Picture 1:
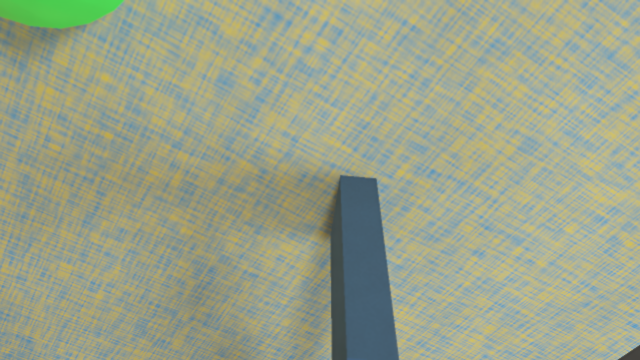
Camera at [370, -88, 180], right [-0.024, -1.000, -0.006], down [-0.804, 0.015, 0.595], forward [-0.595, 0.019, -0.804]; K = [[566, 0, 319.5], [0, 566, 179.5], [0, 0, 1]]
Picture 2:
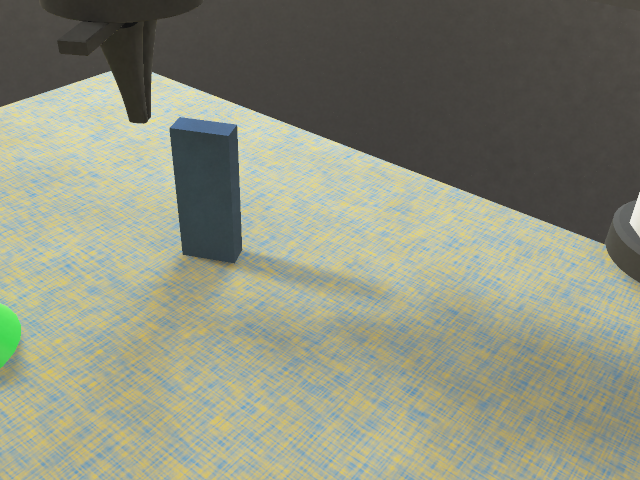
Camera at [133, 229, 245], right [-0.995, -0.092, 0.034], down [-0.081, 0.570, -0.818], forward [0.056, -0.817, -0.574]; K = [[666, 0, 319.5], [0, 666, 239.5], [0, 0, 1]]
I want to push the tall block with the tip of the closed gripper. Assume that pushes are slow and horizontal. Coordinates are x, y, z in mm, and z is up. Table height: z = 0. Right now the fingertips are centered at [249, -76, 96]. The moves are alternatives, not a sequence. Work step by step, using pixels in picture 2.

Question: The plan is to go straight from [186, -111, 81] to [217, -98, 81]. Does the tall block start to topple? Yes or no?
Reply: Center of mass: [208, 193]
Path: [272, 126] to [213, 132]
The push is 81 mm up, and the edge of the base is 17 mm past the center of mass.
Tipping takes table friction over about 0.2, and most tables have more.
Answer: Yes

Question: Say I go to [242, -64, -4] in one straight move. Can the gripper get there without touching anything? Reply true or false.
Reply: Path of the gripper's tip: [140, 120] to [166, 286]
Height above the table: 96 mm to -4 mm
After 64 mm, a finger hits the tall block at [169, 127].
Answer: false
